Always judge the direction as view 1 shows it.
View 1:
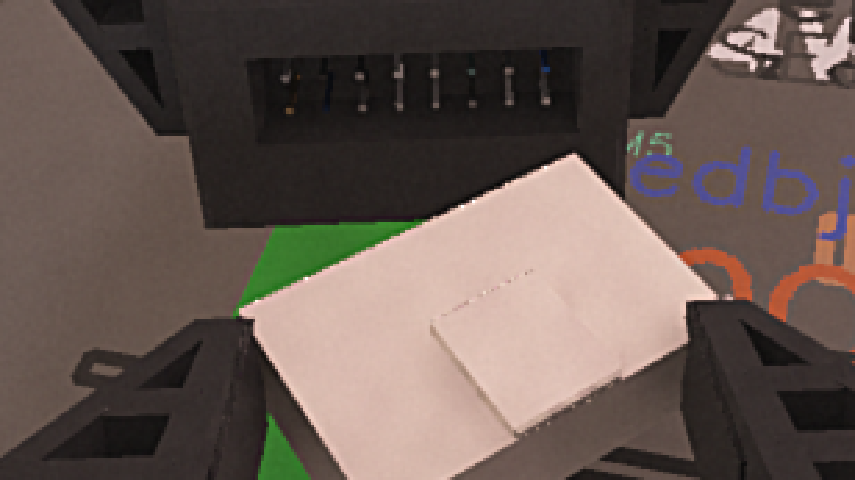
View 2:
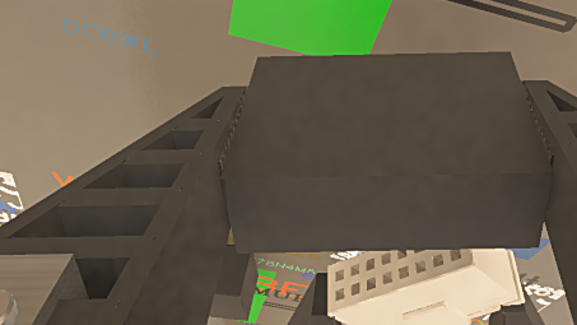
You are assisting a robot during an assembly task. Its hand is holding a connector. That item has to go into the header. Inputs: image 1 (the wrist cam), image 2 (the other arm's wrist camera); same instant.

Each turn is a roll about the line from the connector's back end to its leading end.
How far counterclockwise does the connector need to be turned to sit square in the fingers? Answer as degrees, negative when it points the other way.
4
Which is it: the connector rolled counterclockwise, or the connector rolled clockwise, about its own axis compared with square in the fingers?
Clockwise
